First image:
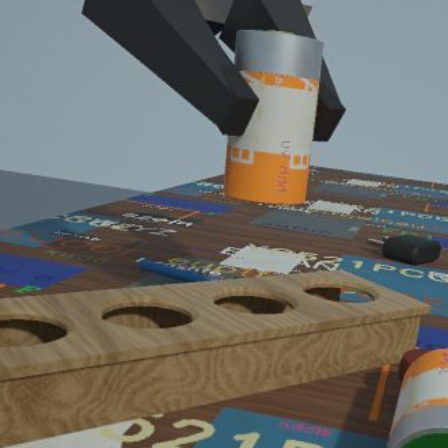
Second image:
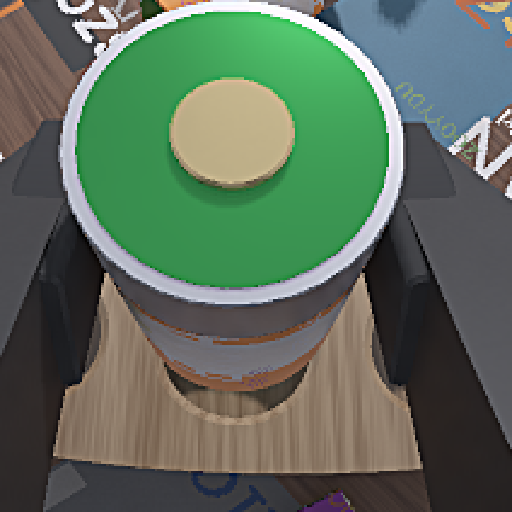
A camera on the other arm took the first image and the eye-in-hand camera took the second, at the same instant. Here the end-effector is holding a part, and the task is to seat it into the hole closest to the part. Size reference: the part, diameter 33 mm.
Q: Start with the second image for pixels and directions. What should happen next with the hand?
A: It's lined up and straight, so push it straight in.
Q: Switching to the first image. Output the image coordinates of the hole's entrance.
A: (253, 299)
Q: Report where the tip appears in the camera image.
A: (264, 197)
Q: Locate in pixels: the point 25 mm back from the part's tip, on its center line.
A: (270, 133)
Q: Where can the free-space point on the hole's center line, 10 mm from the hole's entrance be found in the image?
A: (256, 276)
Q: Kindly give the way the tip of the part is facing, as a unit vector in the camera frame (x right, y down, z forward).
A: [-0.12, 0.96, 0.26]
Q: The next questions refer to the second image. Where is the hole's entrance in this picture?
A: (235, 345)
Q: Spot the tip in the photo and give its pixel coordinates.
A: (235, 298)
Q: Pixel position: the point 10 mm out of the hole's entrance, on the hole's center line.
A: (235, 336)
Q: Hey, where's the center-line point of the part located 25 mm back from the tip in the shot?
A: (234, 253)
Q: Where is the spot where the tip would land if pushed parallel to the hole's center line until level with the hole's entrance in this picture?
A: (235, 344)
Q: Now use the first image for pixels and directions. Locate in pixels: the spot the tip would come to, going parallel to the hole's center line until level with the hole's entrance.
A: (254, 299)
